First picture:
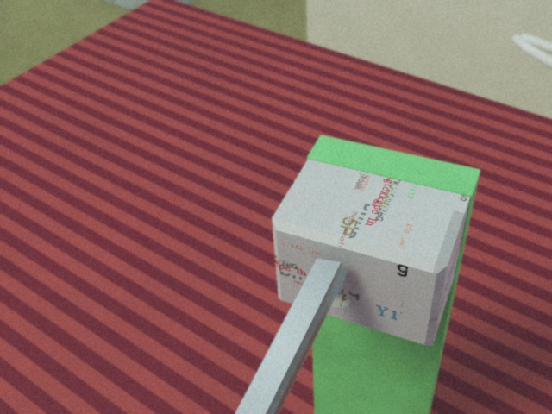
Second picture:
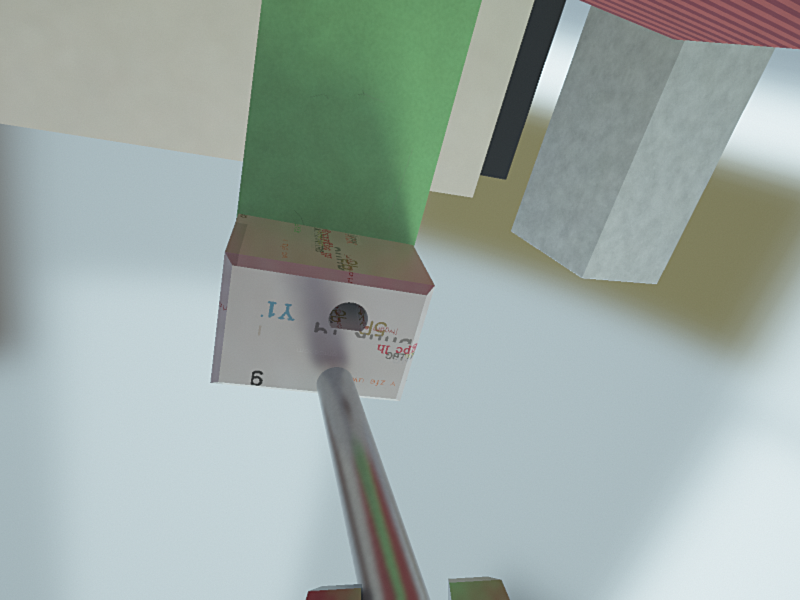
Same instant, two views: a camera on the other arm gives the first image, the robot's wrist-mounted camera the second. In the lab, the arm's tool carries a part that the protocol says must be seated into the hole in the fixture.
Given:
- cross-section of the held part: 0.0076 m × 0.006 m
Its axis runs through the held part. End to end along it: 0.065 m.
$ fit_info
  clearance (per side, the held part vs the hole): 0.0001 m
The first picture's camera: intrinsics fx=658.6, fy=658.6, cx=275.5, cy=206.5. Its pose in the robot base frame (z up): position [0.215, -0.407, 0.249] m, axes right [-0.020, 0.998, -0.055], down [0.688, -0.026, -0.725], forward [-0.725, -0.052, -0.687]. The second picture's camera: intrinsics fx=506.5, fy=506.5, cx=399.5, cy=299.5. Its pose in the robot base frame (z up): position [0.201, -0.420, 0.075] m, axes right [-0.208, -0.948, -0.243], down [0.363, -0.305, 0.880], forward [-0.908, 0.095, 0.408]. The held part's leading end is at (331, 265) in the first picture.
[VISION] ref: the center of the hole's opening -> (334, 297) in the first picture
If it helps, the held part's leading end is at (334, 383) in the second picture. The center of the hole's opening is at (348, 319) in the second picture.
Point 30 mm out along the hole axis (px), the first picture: (286, 400)
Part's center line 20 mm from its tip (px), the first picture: (294, 339)
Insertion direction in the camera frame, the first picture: [0.40, -0.65, 0.65]
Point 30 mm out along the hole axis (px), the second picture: (365, 419)
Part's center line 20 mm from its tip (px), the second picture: (350, 440)
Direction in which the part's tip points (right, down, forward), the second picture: [-0.25, -0.34, 0.91]
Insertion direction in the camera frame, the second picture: [-0.17, -0.45, 0.88]
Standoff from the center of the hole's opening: 2.3 mm
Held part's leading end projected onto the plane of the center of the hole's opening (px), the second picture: (334, 376)
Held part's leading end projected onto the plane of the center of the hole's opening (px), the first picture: (335, 258)
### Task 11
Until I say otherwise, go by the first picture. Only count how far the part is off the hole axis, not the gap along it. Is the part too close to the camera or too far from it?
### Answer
Too close
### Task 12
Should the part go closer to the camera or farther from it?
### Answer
Farther
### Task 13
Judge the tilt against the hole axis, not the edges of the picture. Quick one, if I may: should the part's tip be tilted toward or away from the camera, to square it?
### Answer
Away
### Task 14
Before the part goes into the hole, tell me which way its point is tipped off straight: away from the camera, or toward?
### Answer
Toward
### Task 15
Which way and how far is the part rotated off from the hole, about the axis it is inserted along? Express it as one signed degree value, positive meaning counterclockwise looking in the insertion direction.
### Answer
+16°
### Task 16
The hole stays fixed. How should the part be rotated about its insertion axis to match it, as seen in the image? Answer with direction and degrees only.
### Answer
clockwise 16 degrees
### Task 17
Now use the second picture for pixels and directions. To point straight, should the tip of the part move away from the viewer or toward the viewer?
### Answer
toward
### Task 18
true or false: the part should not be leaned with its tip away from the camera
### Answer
true
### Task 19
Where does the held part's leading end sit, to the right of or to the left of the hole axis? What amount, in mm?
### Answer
4.3 mm left
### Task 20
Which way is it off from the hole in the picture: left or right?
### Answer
Left
